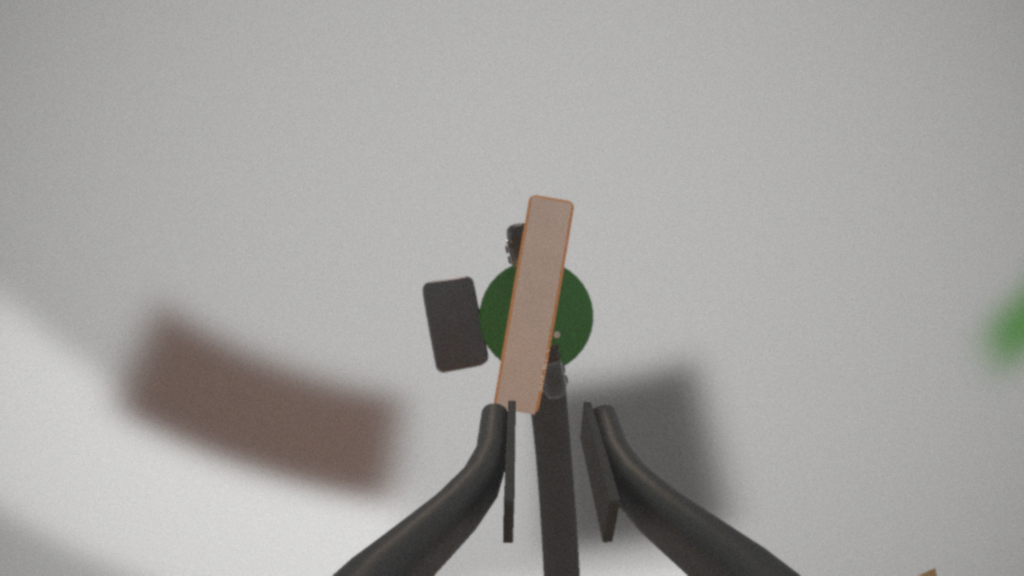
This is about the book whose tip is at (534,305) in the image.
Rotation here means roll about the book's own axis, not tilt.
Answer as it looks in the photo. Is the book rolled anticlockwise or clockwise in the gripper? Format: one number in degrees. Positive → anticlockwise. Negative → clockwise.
-24

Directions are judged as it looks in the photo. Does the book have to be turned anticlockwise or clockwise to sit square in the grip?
Anticlockwise

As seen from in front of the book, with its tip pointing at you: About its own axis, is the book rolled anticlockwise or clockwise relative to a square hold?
Clockwise
